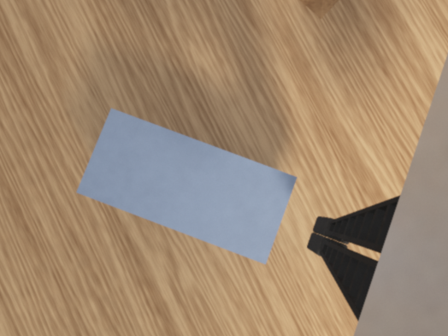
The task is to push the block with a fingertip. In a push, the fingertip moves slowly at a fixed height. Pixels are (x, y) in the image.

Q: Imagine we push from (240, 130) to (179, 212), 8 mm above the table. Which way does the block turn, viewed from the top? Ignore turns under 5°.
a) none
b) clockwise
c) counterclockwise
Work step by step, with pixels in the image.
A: In the image, it goes mostly down.
The center of mass is at (194, 187). Projected to the push's height, it's at (199, 189).
The push's line passes through the center of mass.
Pushing down, through the center of mass, slides it with almost no turn.
Answer: a
